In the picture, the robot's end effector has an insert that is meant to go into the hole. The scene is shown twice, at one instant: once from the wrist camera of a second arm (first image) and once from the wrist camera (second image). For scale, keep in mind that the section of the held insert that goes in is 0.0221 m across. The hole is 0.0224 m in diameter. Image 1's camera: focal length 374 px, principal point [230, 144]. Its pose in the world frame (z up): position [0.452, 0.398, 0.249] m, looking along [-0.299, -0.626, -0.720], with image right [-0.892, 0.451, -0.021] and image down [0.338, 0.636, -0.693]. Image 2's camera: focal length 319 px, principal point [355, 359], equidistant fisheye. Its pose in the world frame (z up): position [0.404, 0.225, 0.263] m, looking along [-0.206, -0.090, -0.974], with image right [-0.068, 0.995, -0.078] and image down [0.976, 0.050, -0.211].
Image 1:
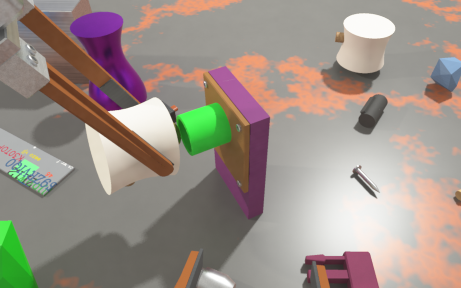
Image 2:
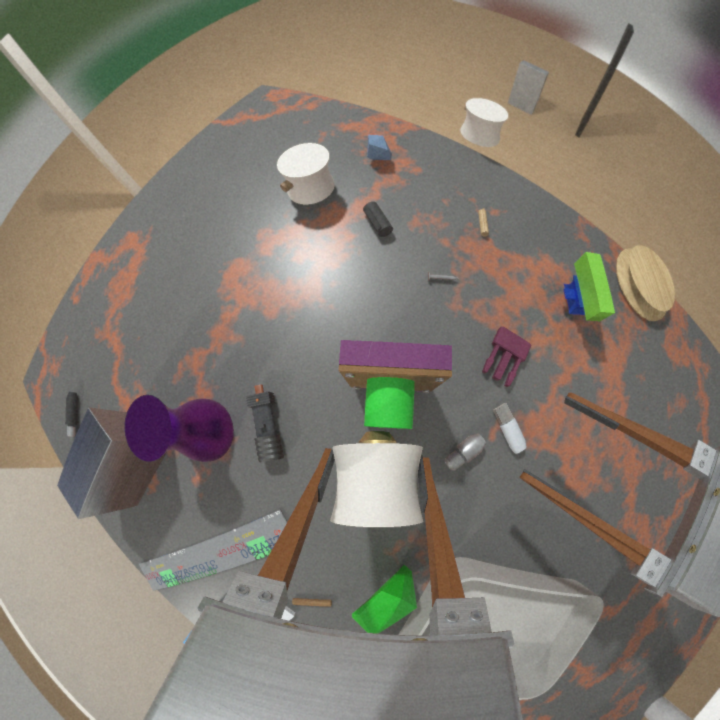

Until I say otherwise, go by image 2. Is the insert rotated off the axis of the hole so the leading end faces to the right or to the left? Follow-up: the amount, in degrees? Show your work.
Leading end at [377, 432]
50 mm back along its center line: [376, 519]
If it were straight, that would be at [371, 516]
The difference has a component of 5.4 px to the right
At about 1.75 px/mm, that's 5.4 / 1.75 = 3.1 mm
Its rear end leans asin(3.1 / 50) = 4° that way, so its leading end points to the left
Final answer: Left, 4°
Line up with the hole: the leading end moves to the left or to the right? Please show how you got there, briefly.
Leading end at [377, 432], hole at [388, 427]
Gap along the axis ≈ 3.4 mm
Pushed straight in, it lands at [378, 427]
Its miss has a component of 10.2 px to the left
Scale that way ≈ 1.73 px/mm
Offset = 10.2 / 1.73 = 5.9 mm
Final answer: Right
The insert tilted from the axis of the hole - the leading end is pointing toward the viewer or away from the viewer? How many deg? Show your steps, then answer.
Leading end at [377, 432]
50 mm back along its center line: [376, 519]
If it were straight, that would be at [371, 516]
The difference has a component of 4.3 px toward the viewer
At about 0.47 px/mm, that's 4.3 / 0.47 = 9.1 mm
Its rear end leans asin(9.1 / 50) = 10° that way, so its leading end points away from the viewer
Final answer: Away, 10°
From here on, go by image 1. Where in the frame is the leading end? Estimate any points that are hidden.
[176, 133]
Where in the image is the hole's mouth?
[184, 136]
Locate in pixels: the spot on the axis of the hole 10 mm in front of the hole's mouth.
[169, 141]
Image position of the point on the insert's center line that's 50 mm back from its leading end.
[99, 152]
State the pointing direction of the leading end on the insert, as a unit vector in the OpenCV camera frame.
[0.85, -0.24, 0.46]
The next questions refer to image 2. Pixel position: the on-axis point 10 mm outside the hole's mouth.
[387, 445]
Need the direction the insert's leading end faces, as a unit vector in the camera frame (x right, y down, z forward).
[0.02, -0.92, 0.38]
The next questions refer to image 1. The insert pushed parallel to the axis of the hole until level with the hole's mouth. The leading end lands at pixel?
[181, 131]
